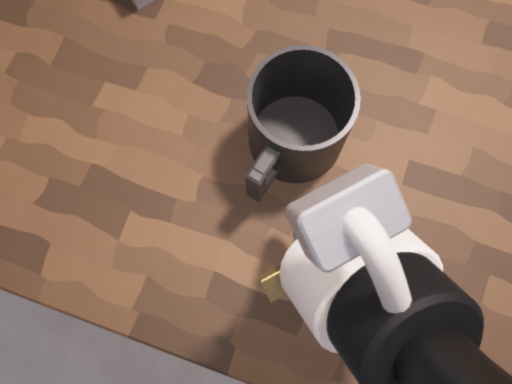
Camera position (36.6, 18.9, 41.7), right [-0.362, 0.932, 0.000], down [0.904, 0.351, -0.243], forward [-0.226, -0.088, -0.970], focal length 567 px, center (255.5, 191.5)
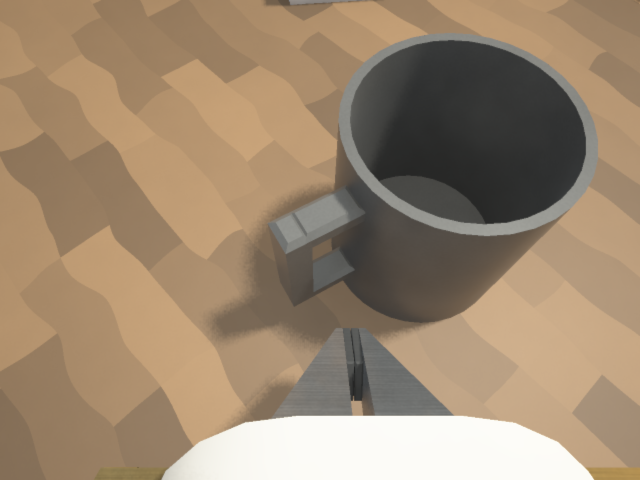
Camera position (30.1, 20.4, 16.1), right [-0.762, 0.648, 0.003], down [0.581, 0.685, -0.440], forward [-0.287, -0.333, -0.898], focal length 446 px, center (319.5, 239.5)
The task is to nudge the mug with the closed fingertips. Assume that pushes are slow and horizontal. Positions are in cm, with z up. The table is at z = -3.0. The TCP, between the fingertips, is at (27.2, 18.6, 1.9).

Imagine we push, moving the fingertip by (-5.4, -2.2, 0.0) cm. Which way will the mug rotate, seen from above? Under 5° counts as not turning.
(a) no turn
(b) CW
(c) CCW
a

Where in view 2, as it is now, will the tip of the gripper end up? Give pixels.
(418, 205)

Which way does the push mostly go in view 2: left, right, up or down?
up

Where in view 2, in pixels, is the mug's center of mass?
(417, 210)
